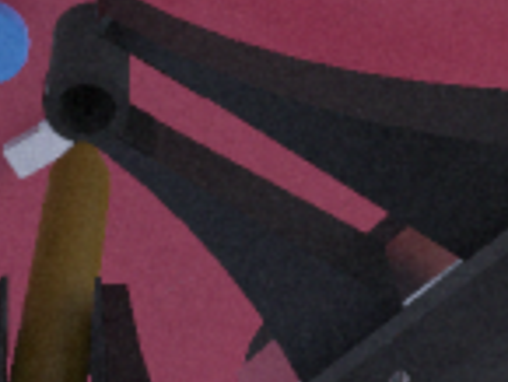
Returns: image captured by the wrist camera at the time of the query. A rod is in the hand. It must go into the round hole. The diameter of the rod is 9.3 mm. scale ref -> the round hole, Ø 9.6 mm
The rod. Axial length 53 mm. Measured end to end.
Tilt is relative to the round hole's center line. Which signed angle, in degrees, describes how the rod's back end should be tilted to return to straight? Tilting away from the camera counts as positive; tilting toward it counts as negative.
-2°
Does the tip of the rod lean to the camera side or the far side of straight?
It leans to the camera side, by 2°.
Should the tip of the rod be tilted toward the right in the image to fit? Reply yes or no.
no
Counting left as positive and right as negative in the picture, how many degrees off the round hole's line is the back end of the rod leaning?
3°
